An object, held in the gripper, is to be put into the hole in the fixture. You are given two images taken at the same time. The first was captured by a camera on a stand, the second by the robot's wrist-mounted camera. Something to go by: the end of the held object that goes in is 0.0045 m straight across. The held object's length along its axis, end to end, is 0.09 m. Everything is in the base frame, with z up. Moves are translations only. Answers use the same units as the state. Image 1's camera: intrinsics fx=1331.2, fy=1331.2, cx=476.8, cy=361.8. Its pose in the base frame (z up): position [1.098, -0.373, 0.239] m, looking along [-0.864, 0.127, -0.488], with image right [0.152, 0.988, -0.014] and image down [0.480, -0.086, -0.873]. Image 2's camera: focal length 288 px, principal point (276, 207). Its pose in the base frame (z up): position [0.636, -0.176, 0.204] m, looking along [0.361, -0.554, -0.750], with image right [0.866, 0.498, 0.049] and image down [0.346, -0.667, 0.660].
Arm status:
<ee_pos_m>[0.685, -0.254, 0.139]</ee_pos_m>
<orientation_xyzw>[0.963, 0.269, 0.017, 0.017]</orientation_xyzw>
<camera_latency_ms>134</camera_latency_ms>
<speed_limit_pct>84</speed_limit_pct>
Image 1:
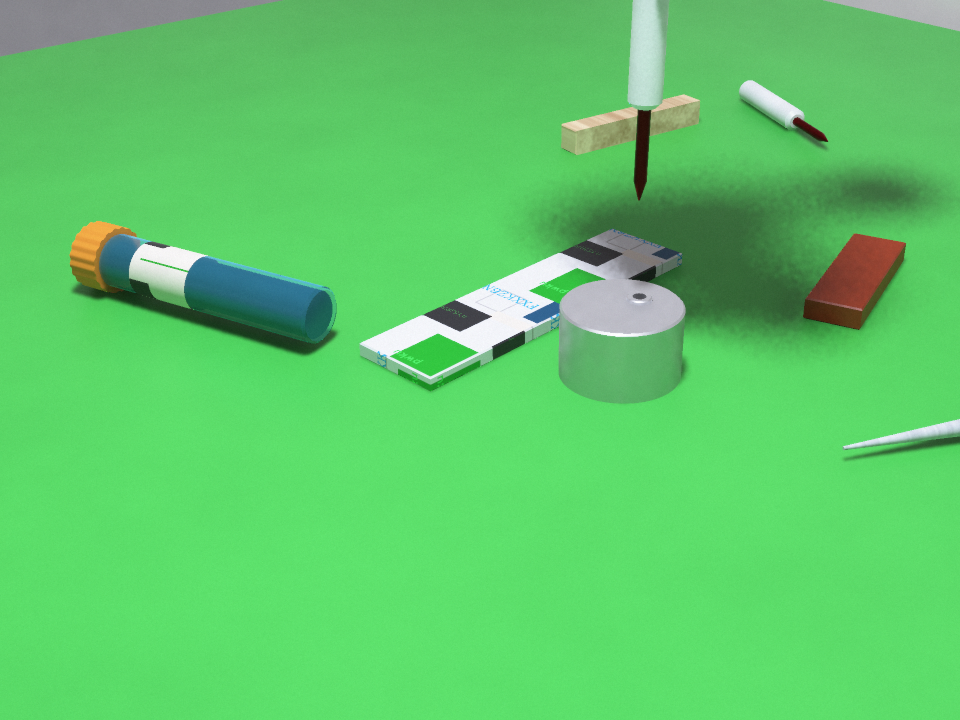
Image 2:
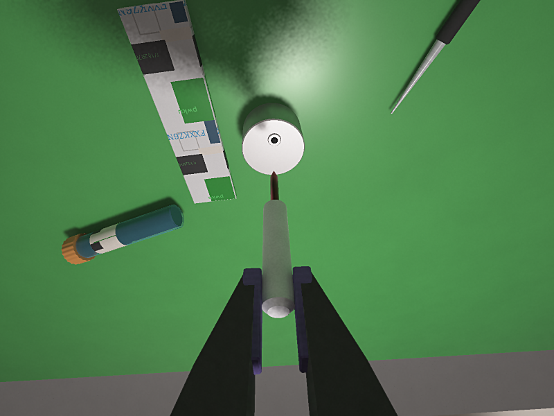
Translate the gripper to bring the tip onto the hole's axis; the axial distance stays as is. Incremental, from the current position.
[0.001, 0.001, 0.000]
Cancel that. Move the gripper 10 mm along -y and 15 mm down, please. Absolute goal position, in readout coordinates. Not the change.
[0.685, -0.264, 0.124]
